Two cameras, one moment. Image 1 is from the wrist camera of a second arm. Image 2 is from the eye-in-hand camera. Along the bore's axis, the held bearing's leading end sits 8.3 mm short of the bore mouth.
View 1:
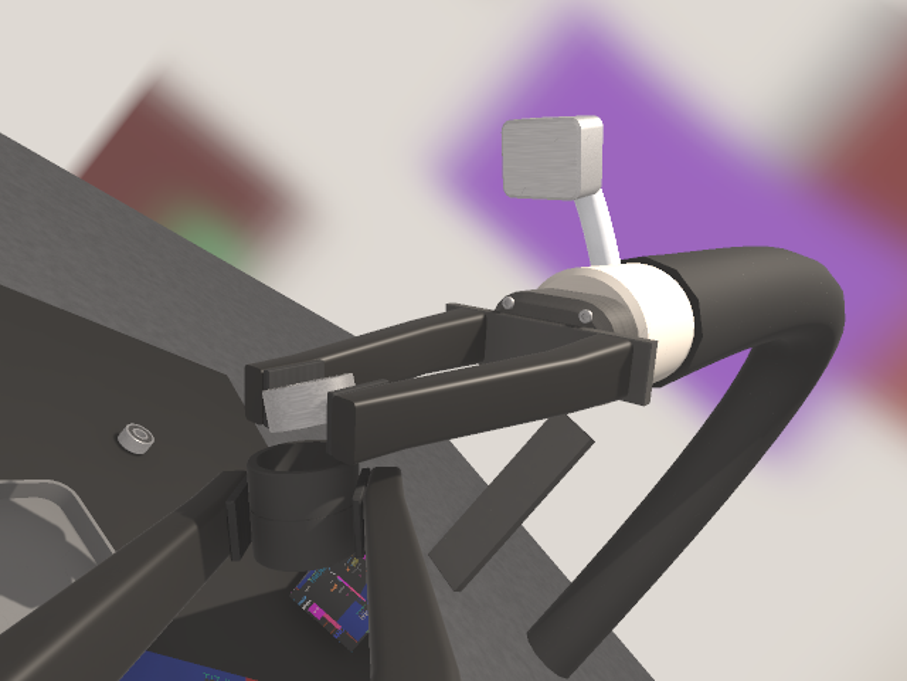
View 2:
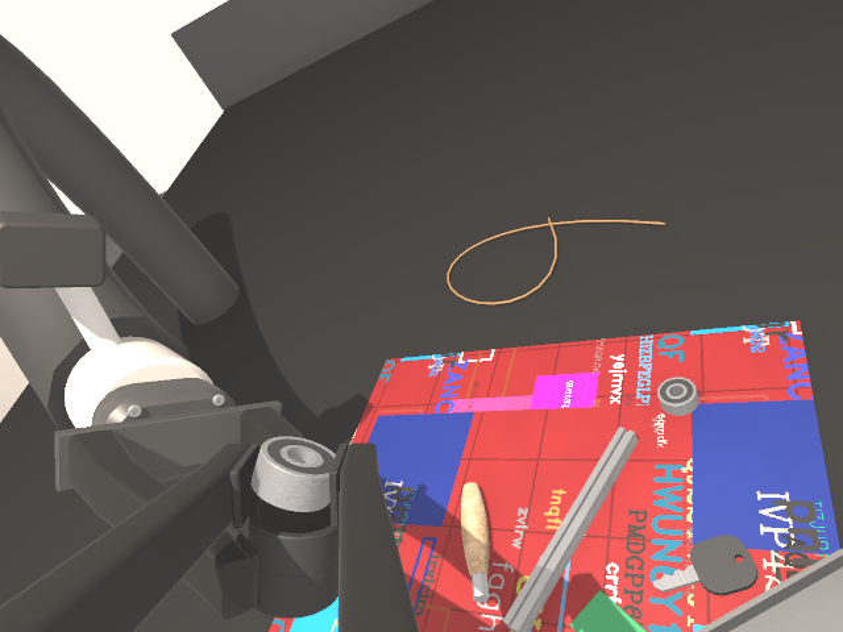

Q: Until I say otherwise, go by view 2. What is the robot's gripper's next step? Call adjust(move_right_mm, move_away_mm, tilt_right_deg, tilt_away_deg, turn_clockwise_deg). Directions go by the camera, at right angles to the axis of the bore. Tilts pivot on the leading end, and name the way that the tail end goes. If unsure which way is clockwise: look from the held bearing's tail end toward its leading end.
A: adjust(2.4, 2.6, -13, 2, 0)
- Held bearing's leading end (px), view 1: (315, 421)
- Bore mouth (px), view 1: (303, 455)
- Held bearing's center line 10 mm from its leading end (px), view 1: (307, 382)
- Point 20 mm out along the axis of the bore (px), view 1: (298, 376)
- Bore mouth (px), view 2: (299, 511)
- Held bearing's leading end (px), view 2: (291, 488)
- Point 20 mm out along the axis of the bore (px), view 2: (303, 444)
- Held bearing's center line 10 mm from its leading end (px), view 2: (302, 455)
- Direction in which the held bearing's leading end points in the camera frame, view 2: [-0.32, 0.93, 0.17]
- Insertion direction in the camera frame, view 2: [-0.10, 0.98, 0.18]
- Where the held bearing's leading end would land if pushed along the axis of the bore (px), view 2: (290, 516)
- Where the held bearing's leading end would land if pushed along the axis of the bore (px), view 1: (317, 453)
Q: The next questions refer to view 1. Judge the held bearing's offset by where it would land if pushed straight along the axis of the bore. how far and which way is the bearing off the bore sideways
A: 3 mm right
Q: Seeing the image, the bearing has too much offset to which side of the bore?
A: The right
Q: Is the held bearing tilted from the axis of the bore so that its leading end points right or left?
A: Right
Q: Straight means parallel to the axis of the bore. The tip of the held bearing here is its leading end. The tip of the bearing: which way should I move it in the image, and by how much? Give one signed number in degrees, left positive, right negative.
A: 8°
